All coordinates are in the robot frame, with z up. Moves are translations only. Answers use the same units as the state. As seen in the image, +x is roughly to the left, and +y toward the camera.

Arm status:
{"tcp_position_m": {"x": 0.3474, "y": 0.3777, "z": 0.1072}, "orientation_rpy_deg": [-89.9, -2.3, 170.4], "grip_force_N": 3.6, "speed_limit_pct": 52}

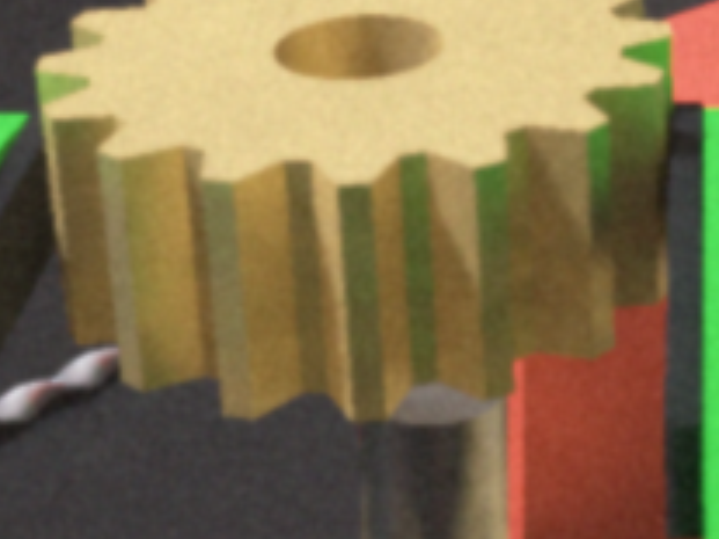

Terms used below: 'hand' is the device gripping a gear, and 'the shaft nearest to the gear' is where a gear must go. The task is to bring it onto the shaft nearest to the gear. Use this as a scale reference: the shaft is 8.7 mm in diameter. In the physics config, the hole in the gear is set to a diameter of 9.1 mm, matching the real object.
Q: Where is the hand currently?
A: {"x": 0.3474, "y": 0.3777, "z": 0.1072}

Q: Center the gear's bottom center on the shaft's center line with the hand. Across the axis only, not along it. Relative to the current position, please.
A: {"x": -0.0034, "y": -0.0027, "z": 0.0000}

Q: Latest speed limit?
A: 52%
